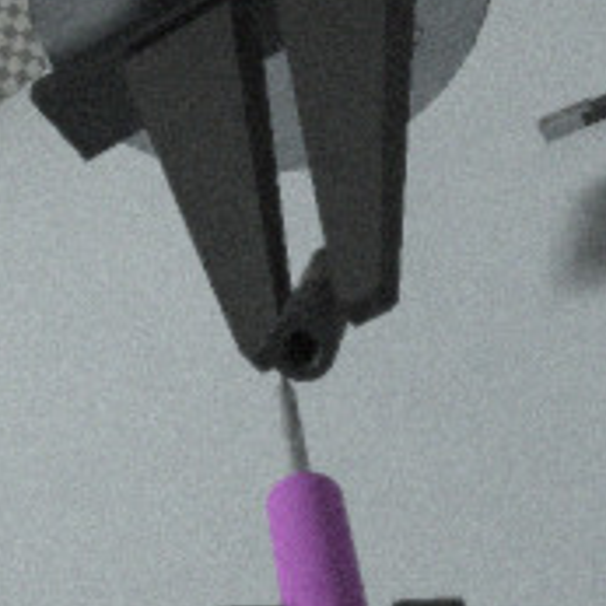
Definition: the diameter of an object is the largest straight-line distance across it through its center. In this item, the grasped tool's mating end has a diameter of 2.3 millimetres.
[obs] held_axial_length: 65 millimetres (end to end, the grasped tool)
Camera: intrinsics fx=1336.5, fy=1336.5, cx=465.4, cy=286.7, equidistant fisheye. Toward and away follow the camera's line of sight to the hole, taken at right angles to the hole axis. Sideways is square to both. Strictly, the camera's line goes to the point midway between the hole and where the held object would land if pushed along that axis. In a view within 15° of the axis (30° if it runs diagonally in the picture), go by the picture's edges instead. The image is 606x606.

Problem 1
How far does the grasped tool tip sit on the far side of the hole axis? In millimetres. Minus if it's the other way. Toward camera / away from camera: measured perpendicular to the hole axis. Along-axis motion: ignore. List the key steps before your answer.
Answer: Tip at [282, 375], hole at [301, 349]
Gap along the axis ≈ 7.5 mm
Pushed straight in, it lands at [292, 352]
Its miss has a component of 5.9 px away from the camera
Scale that way ≈ 7.92 px/mm
Offset = 5.9 / 7.92 = 0.7 mm
Answer: +0.7
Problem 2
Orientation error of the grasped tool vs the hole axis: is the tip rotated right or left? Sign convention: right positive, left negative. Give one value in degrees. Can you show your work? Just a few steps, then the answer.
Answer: Tip at [282, 375]
30 mm back along its center line: [315, 556]
If it were straight, that would be at [228, 494]
The difference has a component of 105.8 px right
At about 10.82 px/mm, that's 105.8 / 10.82 = 9.8 mm
Its tail end leans asin(9.8 / 30) = 19° that way, so its tip points left
Answer: -19
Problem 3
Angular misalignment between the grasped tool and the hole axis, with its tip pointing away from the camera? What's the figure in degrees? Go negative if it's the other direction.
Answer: -7
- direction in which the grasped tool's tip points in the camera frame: [-0.21, -0.51, 0.83]
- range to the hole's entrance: 15.6 cm
